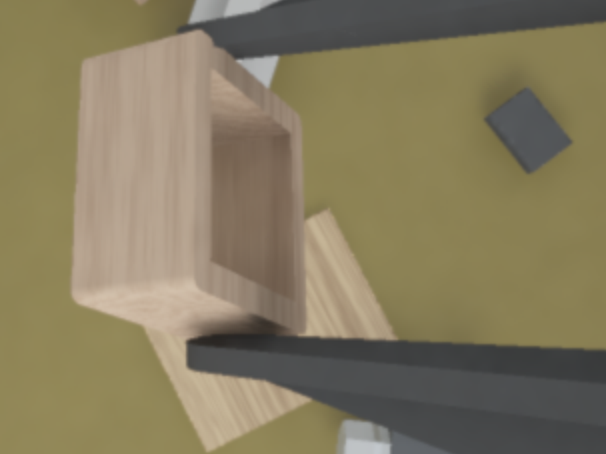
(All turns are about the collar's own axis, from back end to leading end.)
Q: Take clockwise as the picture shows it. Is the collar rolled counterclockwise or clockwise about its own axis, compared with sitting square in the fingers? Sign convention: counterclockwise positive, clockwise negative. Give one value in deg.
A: -17.0
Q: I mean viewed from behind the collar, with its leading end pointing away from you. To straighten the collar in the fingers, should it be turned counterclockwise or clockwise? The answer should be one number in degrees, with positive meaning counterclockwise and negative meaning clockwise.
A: +17.0
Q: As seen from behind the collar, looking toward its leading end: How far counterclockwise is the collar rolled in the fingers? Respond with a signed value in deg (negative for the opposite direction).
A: -17.0
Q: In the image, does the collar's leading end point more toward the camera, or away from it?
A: Away
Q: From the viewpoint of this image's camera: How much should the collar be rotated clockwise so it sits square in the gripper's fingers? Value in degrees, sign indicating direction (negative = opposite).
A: -17.0
